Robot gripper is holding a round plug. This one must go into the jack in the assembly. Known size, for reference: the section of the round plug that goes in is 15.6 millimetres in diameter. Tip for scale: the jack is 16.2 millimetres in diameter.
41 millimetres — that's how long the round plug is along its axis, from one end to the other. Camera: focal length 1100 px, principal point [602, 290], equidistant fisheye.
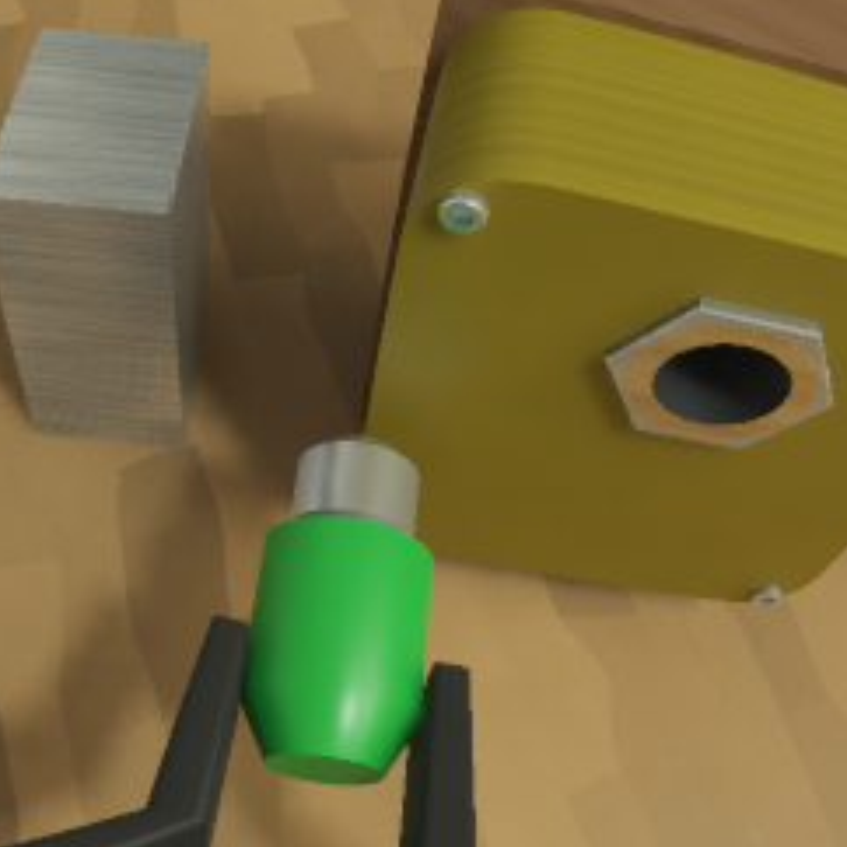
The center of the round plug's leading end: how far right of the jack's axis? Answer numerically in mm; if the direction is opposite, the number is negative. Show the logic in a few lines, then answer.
Leading end at [360, 457], jack at [721, 386]
Gap along the axis ≈ 2.3 mm
Pushed straight in, it lands at [364, 443]
Its miss has a component of 351.8 px left
Scale that way ≈ 8.26 px/mm
Offset = 351.8 / 8.26 = 42.6 mm
Answer: -42.6
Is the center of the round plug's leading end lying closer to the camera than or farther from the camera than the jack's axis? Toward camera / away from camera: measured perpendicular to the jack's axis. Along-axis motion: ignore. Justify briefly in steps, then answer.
Leading end at [360, 457], jack at [721, 386]
Gap along the axis ≈ 2.3 mm
Pushed straight in, it lands at [364, 443]
Its miss has a component of 95.0 px farther from the camera
Scale that way ≈ 4.56 px/mm
Offset = 95.0 / 4.56 = 20.8 mm
Answer: Farther
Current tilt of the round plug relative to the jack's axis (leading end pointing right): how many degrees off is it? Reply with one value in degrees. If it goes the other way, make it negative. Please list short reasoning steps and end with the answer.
Leading end at [360, 457]
30 mm back along its center line: [333, 678]
If it were straight, that would be at [319, 675]
The difference has a component of 13.7 px right
At about 8.54 px/mm, that's 13.7 / 8.54 = 1.6 mm
Its rear end leans asin(1.6 / 30) = 3° that way, so its leading end points left
Answer: -3
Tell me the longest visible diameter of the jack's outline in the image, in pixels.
140
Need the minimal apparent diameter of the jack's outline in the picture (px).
82
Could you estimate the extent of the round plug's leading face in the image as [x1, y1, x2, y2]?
[319, 435, 402, 478]
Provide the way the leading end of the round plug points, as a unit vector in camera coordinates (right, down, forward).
[0.00, -0.77, 0.64]
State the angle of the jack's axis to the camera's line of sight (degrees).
54
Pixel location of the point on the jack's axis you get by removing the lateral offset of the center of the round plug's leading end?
[722, 402]
